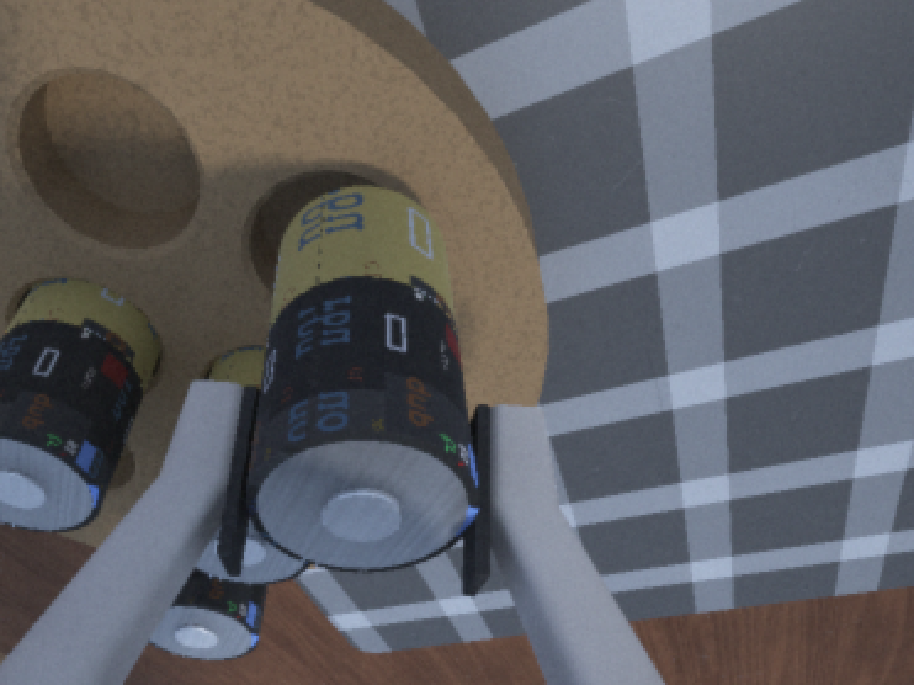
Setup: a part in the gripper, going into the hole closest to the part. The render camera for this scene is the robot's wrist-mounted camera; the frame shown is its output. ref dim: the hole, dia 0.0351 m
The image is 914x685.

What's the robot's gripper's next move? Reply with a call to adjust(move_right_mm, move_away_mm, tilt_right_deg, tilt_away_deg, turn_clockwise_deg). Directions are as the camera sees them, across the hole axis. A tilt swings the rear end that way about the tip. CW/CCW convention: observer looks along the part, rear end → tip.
adjust(-6.5, 5.4, -3, 0, 0)
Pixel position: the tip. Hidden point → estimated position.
(362, 265)
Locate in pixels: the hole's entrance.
(331, 259)
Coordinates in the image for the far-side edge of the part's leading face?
(352, 331)
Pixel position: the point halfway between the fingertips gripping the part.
(365, 411)
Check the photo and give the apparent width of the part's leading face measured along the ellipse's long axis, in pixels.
167 px
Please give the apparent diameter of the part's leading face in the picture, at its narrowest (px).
146 px
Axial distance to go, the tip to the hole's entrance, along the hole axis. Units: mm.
8.6 mm
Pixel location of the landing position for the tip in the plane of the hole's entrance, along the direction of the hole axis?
(365, 241)
